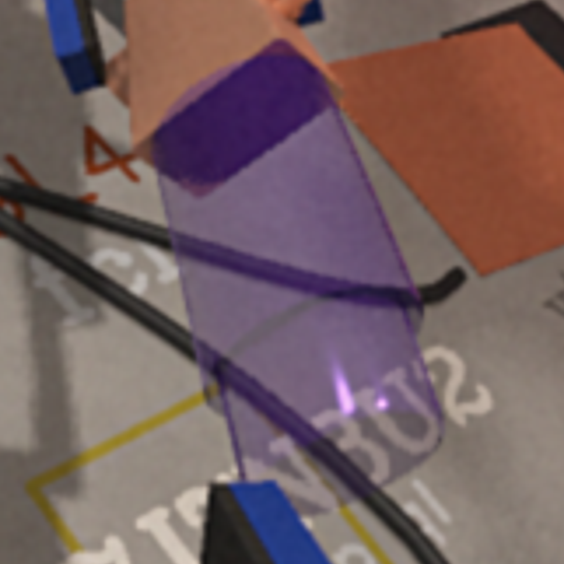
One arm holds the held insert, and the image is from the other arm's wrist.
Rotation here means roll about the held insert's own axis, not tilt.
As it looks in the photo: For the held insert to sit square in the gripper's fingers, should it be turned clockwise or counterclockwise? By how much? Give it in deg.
clockwise, 27°
